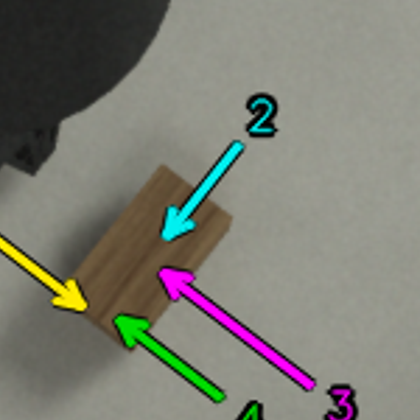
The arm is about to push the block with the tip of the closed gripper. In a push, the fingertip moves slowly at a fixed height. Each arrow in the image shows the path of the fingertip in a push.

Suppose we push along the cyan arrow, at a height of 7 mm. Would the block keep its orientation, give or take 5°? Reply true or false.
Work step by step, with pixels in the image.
The push goes from [237, 146] to [167, 234].
In the image, it goes mostly down.
The center of mass is at [146, 259].
The push's line passes through the center of mass.
Pushing down, through the center of mass, slides it with almost no turn.
Answer: true
